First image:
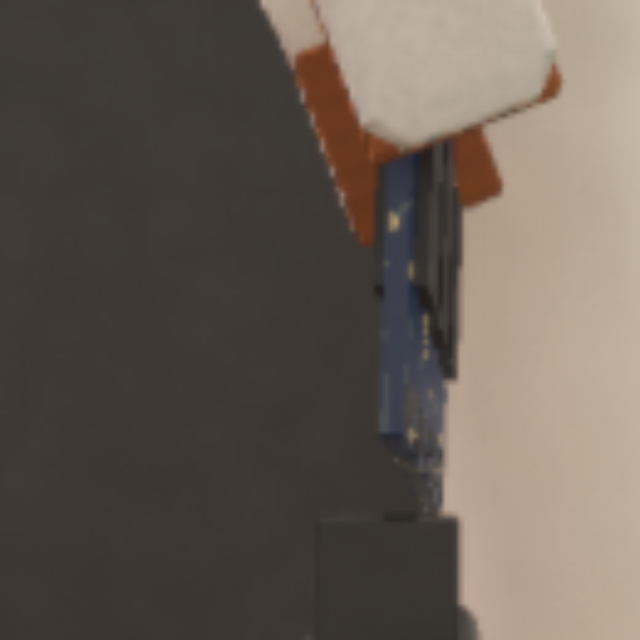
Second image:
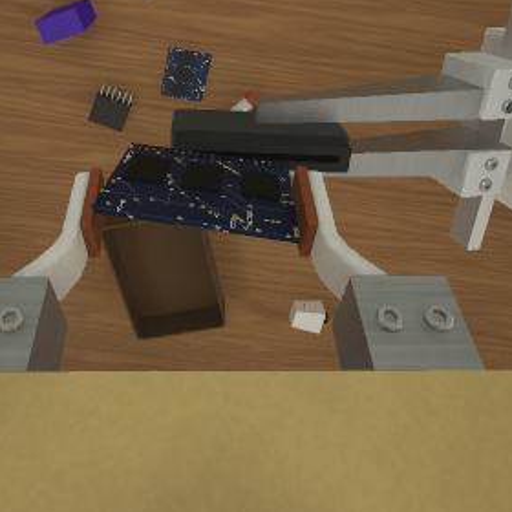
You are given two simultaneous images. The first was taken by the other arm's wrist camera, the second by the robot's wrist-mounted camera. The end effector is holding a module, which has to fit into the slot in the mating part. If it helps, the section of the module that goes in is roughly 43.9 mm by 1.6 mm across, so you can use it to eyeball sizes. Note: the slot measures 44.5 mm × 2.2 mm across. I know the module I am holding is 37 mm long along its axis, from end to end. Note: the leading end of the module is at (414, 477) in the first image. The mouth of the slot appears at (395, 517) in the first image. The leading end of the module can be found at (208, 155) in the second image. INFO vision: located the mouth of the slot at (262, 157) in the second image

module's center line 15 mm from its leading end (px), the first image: (422, 268)
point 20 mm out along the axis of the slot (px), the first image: (394, 202)
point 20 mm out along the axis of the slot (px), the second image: (272, 191)
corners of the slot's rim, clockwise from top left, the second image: (184, 150), (340, 156), (339, 163), (184, 157)
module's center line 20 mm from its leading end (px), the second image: (201, 187)
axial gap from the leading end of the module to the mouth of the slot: 0.0026 m
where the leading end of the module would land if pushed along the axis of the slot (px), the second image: (208, 151)
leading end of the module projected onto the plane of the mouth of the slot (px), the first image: (415, 514)
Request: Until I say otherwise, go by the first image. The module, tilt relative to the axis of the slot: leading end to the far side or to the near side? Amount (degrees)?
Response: 6° to the near side
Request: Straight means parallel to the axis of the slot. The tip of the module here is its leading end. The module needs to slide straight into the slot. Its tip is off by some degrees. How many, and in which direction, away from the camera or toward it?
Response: 6 degrees, toward the camera.
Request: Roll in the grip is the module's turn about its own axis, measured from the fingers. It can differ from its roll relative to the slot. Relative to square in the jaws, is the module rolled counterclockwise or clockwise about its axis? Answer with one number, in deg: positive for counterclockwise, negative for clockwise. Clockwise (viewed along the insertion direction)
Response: -6
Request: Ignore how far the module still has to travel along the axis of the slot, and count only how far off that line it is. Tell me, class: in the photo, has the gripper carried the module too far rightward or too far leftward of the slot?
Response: It has carried it too far rightward.
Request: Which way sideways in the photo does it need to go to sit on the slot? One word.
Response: left
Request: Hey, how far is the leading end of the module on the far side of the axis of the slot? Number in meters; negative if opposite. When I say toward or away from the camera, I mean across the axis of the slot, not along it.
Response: 0.0155
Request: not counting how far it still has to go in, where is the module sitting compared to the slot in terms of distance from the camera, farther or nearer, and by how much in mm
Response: farther, 15.5 mm
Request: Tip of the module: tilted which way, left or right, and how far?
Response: 2° to the left
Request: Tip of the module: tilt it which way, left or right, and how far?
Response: 2° to the right
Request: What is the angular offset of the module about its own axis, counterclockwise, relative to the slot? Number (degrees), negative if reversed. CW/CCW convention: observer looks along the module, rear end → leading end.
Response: -3
